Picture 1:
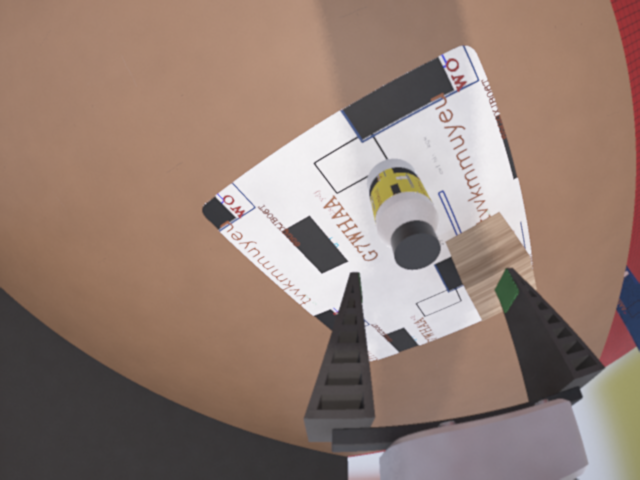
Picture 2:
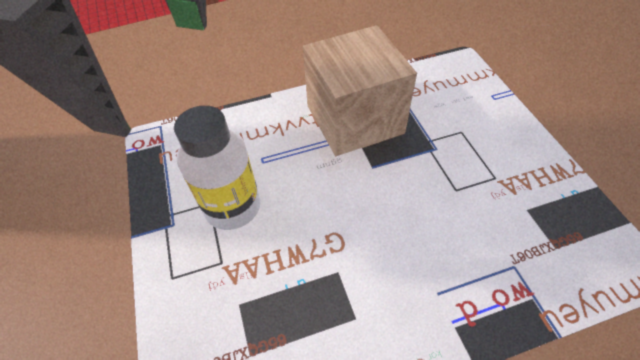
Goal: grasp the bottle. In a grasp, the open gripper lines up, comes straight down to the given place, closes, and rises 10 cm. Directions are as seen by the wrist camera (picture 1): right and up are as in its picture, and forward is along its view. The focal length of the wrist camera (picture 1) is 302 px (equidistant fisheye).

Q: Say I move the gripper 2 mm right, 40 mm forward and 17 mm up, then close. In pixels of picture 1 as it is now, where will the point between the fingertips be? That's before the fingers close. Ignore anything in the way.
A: [413, 243]

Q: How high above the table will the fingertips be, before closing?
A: 74 mm

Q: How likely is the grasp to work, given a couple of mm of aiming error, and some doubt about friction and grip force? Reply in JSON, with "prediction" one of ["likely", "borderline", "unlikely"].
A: {"prediction": "likely"}

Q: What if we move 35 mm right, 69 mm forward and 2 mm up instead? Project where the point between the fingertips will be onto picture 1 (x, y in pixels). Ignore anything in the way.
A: [444, 264]

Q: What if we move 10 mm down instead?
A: [434, 302]

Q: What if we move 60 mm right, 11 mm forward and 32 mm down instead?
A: [517, 329]

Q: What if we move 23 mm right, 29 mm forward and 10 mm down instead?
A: [452, 292]

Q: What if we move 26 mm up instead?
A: [436, 225]

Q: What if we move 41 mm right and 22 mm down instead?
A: [503, 321]

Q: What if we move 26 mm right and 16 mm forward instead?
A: [466, 276]

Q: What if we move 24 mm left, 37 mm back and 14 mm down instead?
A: [408, 338]
